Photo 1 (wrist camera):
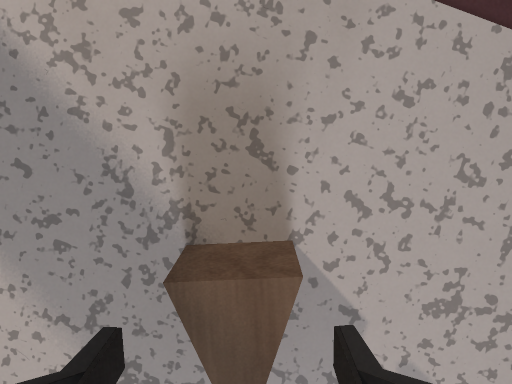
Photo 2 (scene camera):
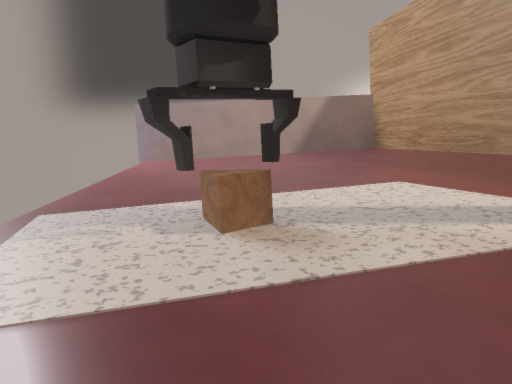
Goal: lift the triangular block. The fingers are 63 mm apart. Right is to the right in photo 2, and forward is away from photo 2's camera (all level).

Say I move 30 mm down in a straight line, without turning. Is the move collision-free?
Yes
